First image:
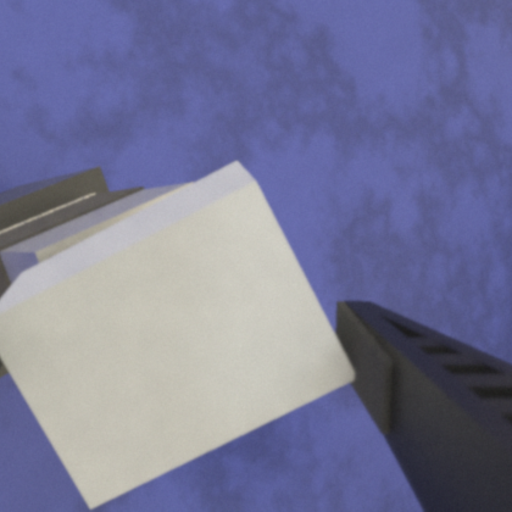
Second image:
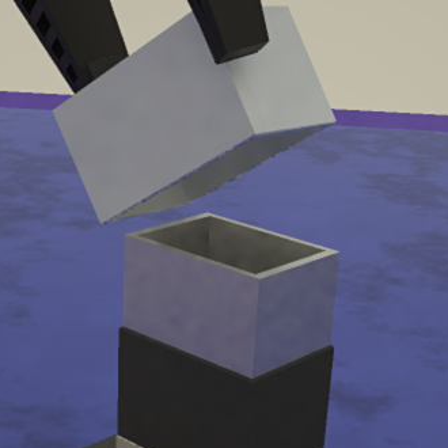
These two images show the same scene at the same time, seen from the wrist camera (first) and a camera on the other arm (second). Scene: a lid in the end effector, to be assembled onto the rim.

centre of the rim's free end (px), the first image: x=142, y=276
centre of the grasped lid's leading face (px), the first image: x=170, y=294
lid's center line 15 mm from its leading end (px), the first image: x=170, y=320
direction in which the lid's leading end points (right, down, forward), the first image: [0.00, -0.14, 0.99]
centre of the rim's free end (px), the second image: x=231, y=242
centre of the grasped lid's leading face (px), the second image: x=218, y=173
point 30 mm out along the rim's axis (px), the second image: x=238, y=115
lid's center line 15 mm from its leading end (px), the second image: x=192, y=114
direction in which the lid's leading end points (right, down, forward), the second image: [0.39, 0.92, 0.02]
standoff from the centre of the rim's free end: 16 mm
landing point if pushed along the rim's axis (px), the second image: x=214, y=240
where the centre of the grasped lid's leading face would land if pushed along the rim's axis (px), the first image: x=131, y=290
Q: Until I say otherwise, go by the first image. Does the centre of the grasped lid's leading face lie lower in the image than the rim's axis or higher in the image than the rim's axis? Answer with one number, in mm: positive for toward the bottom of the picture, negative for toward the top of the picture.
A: 3
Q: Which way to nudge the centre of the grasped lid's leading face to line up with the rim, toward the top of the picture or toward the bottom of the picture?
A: up
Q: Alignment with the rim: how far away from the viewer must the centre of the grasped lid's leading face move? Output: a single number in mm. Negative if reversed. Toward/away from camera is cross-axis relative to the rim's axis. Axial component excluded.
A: 2
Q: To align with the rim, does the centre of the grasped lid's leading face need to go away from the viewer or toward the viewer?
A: away
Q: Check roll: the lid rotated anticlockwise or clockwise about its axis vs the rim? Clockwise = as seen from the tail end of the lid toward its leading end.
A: anticlockwise
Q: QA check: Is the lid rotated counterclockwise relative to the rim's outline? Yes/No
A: Yes
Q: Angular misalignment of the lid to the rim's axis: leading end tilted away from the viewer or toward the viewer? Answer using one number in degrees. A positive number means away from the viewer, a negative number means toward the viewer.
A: 31
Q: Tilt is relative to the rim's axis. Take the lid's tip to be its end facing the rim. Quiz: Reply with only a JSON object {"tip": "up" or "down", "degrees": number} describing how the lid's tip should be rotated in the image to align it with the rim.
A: {"tip": "down", "degrees": 17}
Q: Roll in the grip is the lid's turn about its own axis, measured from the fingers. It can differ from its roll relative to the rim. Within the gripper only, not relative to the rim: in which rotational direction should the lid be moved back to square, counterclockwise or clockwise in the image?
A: Clockwise
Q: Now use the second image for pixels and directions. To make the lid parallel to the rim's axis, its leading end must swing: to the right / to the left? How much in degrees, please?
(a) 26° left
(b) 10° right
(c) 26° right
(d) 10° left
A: a
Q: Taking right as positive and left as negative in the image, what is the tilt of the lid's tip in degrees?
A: 26°
